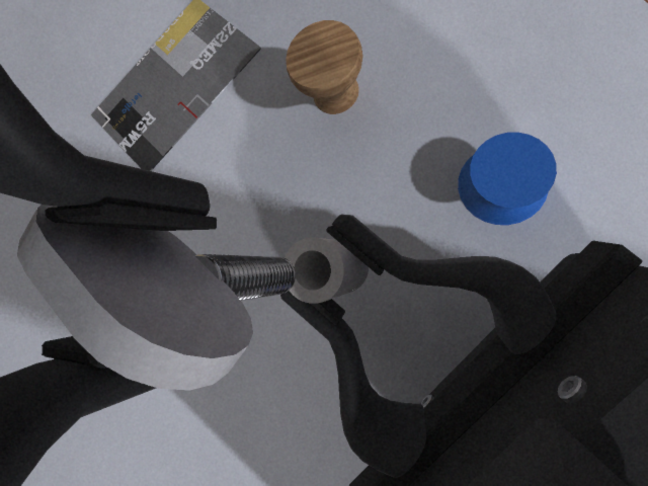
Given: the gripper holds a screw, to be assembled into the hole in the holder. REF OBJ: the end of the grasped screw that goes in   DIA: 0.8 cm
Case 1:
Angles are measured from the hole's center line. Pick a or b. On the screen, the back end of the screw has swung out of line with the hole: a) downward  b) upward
b
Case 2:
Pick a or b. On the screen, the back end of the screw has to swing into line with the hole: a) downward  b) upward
a
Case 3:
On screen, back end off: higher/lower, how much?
Higher, 2°
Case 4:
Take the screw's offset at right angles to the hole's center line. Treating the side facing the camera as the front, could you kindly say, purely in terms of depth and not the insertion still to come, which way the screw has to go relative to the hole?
Toward the front
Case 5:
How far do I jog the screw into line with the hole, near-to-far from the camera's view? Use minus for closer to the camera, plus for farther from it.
-5.1 mm
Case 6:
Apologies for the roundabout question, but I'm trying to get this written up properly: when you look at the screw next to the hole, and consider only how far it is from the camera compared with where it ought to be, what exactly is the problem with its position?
It's too far from the camera
